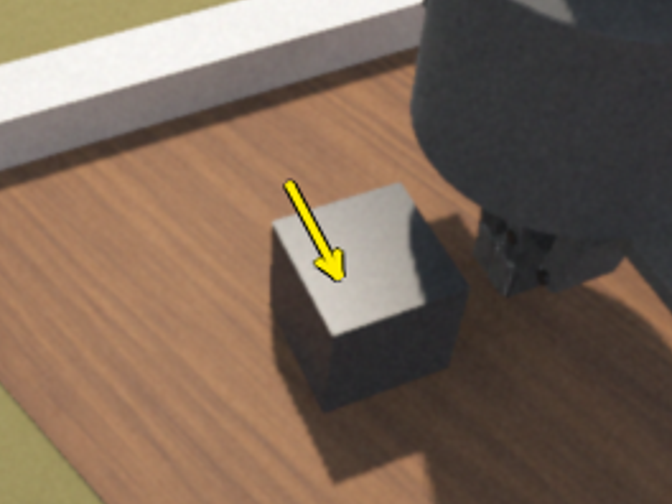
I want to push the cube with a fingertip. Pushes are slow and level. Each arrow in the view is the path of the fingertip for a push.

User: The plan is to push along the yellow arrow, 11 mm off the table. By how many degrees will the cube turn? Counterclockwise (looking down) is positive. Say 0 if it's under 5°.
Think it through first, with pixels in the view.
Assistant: The push goes from (289, 184) to (338, 275).
In the view, it goes mostly down.
The center of mass is at (362, 296). Projected to the push's height, it's at (359, 315).
The push's line passes through the center of mass.
Pushing down, through the center of mass, slides it with almost no turn.
Answer: 0
